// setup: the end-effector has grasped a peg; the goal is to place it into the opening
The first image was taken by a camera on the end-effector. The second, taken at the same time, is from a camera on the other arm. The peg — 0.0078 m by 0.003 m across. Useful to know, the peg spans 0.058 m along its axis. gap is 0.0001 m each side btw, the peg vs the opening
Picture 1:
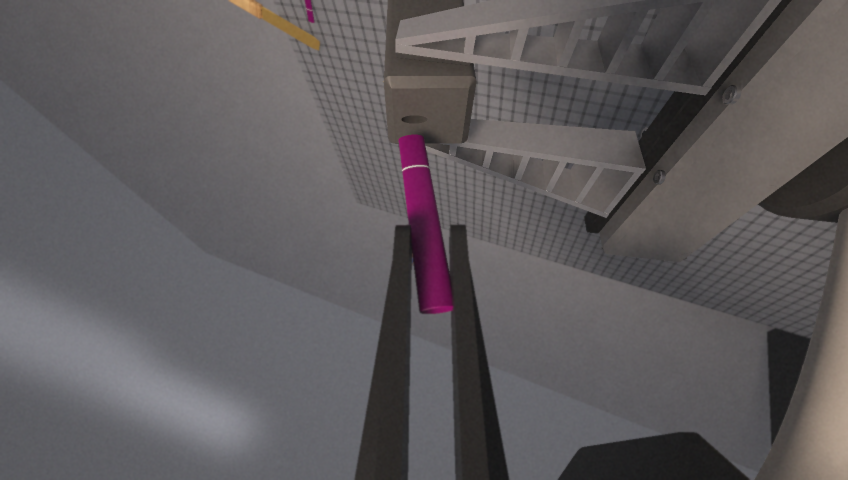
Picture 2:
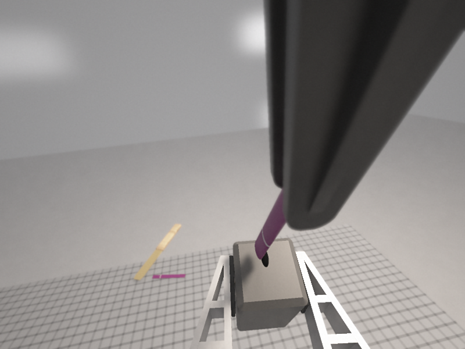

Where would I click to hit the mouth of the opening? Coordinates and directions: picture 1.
(414, 119)
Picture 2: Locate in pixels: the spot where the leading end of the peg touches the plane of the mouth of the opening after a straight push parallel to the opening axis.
(257, 255)
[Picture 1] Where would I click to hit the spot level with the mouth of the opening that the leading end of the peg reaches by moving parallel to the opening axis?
(410, 126)
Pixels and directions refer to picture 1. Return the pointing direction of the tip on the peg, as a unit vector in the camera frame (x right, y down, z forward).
[-0.12, -0.77, 0.62]
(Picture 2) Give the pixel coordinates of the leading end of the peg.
(258, 249)
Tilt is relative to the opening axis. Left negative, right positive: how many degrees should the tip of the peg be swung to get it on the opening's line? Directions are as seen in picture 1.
5°
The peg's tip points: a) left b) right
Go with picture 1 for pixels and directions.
a
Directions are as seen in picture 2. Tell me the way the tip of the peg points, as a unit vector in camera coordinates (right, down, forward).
[-0.11, 0.60, 0.79]
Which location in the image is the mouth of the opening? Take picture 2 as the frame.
(264, 257)
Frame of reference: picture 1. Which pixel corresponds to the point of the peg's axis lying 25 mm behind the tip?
(420, 197)
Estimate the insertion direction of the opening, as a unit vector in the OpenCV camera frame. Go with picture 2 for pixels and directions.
[0.01, 0.67, 0.75]
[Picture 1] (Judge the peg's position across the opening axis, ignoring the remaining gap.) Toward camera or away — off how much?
3 mm away from the camera.
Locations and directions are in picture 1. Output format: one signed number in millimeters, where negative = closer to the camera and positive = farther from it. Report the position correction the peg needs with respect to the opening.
-3
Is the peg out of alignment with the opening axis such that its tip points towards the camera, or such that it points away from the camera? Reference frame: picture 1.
Away
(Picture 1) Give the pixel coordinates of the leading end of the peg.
(411, 138)
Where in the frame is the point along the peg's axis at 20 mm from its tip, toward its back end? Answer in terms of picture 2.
(271, 228)
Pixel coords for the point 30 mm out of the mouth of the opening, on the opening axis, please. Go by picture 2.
(274, 218)
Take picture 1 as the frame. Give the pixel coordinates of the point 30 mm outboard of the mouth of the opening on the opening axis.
(415, 197)
